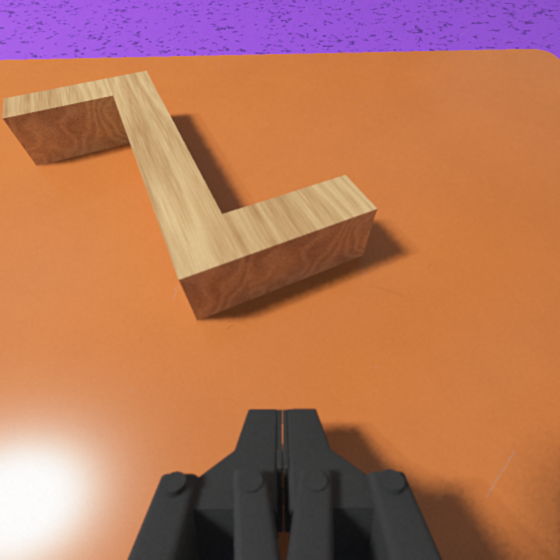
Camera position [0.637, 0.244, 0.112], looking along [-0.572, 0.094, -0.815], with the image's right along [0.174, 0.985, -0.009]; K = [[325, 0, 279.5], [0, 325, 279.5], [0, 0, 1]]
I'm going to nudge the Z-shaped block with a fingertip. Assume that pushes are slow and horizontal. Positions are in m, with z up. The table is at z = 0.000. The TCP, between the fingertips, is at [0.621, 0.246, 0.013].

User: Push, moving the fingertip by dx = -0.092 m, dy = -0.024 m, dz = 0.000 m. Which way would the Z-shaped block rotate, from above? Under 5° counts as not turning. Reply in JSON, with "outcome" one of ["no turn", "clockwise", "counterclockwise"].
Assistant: {"outcome": "no turn"}

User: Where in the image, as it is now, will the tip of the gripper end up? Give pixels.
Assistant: [189, 219]

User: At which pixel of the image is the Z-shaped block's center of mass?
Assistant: [166, 169]
